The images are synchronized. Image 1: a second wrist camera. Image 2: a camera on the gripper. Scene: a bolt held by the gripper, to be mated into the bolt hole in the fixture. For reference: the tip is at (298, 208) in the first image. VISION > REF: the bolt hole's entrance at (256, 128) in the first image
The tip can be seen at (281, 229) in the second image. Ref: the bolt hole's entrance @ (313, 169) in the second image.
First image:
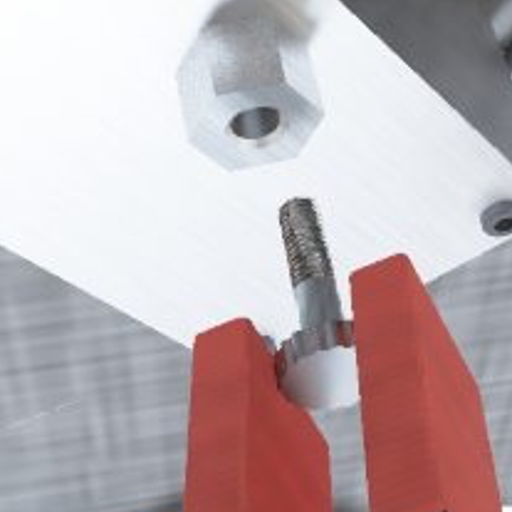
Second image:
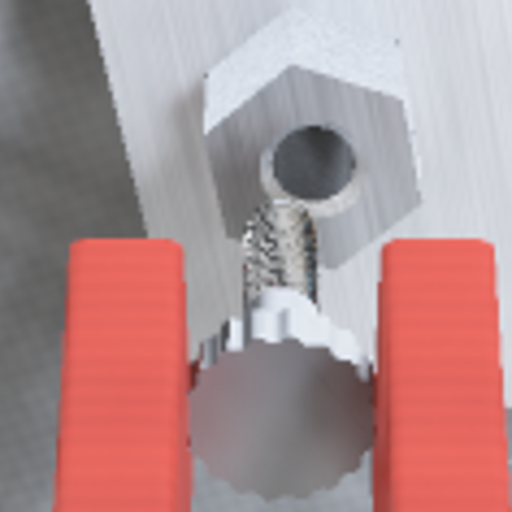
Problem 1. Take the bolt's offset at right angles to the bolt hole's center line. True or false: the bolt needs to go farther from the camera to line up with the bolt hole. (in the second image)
True
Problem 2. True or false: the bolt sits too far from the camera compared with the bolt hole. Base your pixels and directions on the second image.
False
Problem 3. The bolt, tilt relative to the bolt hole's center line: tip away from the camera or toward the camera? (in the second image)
Toward
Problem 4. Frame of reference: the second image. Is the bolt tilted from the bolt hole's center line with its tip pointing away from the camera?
No
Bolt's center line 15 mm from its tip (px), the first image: (327, 344)
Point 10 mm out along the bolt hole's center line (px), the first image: (275, 212)
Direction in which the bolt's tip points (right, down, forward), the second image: [0.00, -0.57, 0.82]
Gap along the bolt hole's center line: 9.8 mm
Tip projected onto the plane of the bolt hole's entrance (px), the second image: (281, 153)
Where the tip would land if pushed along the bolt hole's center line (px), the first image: (278, 126)
